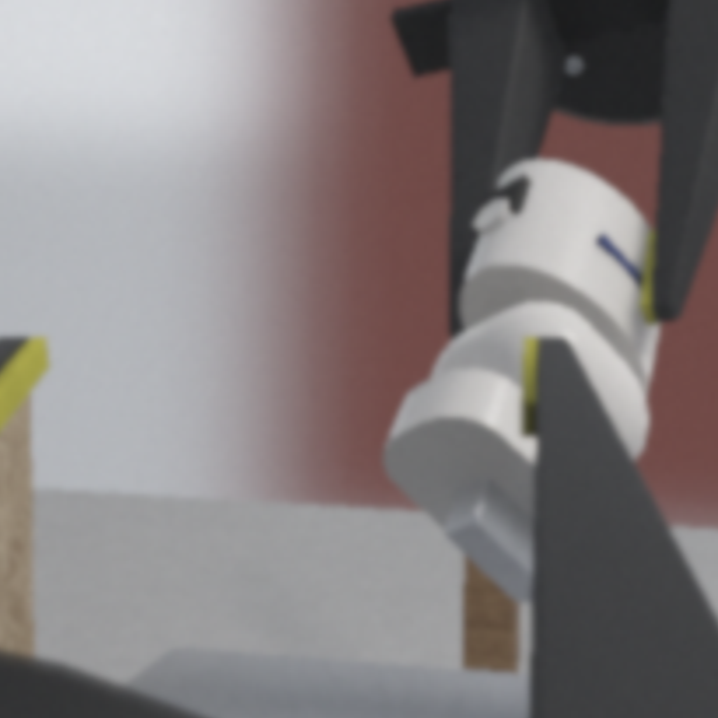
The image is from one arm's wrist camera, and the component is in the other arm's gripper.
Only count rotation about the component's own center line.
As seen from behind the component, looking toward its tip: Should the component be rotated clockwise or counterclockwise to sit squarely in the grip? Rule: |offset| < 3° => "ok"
counterclockwise

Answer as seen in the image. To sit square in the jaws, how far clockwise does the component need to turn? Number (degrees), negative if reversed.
21

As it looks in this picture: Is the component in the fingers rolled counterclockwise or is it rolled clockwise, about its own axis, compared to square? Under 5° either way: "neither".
counterclockwise

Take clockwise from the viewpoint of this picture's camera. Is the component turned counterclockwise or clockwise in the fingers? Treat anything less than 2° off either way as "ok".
counterclockwise
